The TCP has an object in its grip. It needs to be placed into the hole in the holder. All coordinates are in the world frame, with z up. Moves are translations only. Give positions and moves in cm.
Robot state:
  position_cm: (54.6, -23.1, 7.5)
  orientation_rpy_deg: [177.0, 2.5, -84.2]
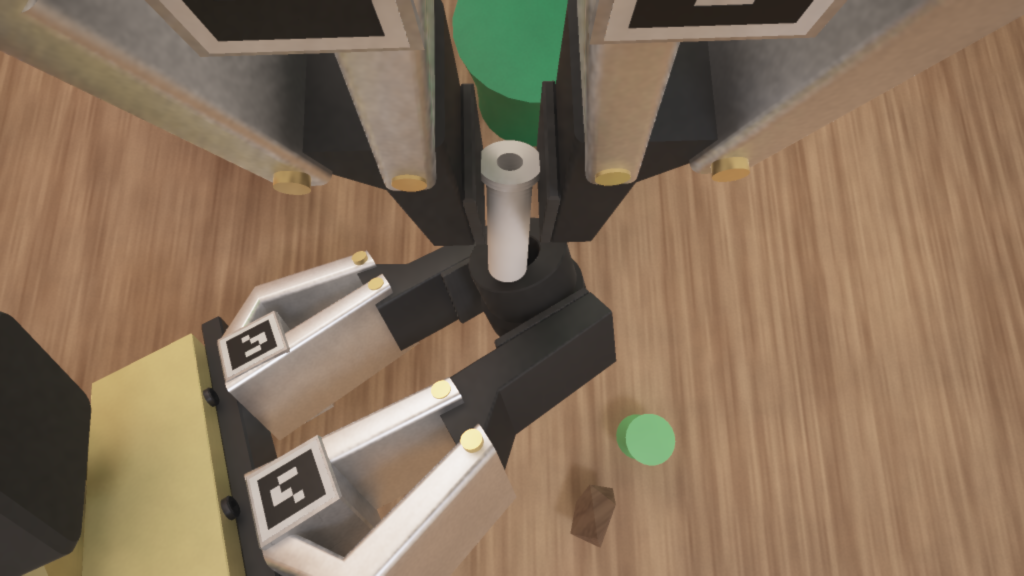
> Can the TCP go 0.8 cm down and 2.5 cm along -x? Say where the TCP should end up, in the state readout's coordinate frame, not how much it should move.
(52.1, -23.1, 6.7)
